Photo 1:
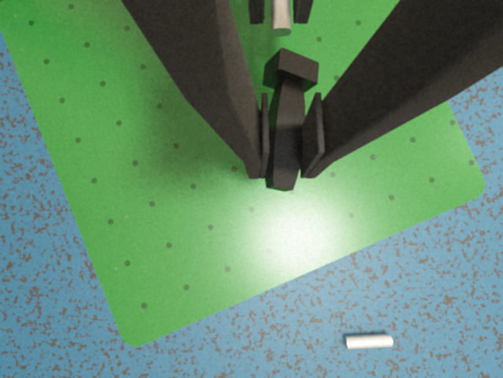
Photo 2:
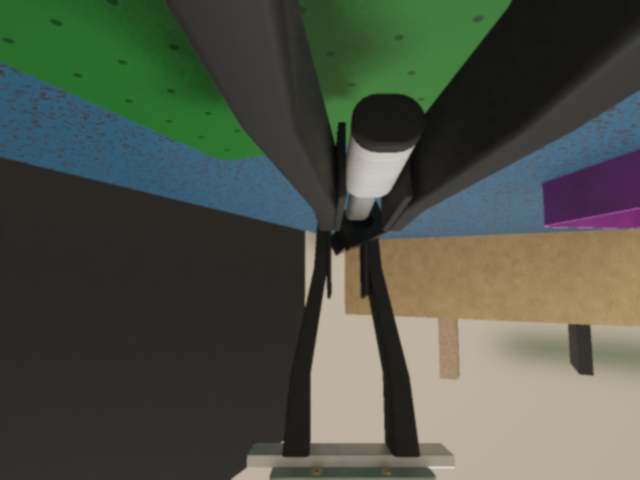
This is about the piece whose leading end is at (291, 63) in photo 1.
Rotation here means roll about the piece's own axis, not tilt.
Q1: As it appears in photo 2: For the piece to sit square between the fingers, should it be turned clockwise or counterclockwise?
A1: Clockwise
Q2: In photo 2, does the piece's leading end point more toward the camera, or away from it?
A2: Toward
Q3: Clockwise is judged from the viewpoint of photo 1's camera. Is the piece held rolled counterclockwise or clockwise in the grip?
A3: Clockwise
